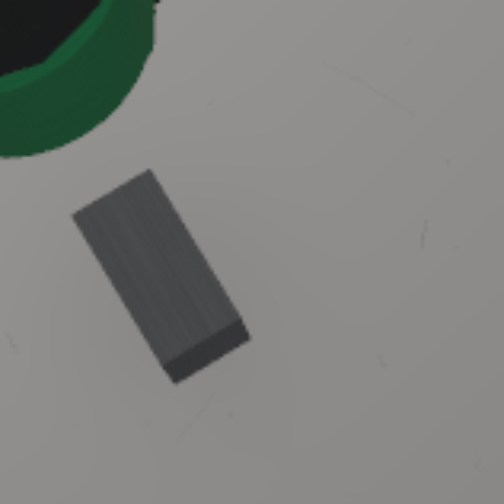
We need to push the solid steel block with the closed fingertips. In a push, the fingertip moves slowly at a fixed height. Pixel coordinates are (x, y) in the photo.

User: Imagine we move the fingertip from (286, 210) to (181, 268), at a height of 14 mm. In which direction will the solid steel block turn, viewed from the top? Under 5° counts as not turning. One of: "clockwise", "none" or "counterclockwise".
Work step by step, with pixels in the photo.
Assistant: In the photo, it goes mostly left.
The center of mass is at (162, 278).
The push's line passes through the center of mass.
Pushing left, through the center of mass, slides it with almost no turn.
Answer: none
